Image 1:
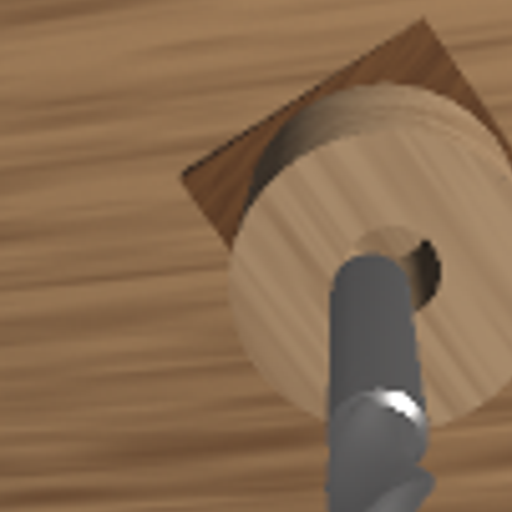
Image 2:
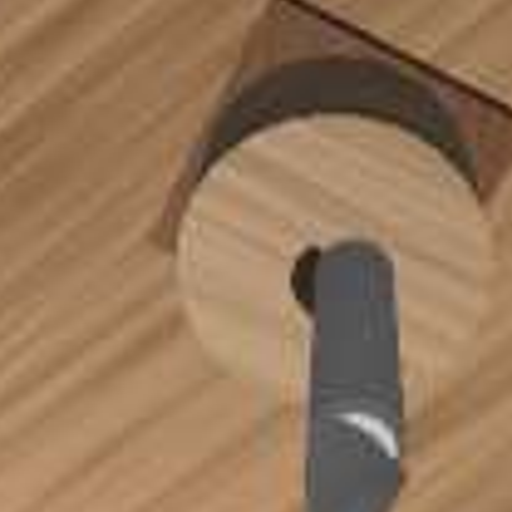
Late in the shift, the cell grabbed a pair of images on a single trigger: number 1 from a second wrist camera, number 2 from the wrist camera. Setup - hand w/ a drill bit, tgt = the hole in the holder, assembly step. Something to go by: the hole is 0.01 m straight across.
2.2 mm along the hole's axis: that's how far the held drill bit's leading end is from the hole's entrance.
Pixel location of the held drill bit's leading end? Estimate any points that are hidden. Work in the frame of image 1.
[370, 288]

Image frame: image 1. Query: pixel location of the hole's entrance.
[392, 273]

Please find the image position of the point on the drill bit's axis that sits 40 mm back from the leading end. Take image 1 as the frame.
[379, 453]

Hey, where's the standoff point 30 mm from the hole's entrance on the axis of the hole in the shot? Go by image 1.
[403, 381]

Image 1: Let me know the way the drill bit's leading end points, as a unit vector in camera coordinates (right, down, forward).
[0.00, -0.13, 0.99]

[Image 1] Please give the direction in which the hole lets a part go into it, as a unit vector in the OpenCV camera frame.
[0.00, -0.13, 0.99]

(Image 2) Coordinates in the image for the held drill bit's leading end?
[354, 272]

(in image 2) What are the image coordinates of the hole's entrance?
[339, 281]

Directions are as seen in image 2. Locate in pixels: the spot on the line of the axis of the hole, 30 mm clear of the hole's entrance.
[336, 413]

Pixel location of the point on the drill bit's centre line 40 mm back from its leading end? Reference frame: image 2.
[356, 464]

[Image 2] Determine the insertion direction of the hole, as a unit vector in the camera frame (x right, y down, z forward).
[0.02, -0.23, 0.97]

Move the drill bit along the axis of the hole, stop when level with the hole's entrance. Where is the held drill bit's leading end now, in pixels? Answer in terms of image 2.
[354, 264]

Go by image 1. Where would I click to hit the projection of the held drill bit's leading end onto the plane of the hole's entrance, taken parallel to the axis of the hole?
[369, 281]
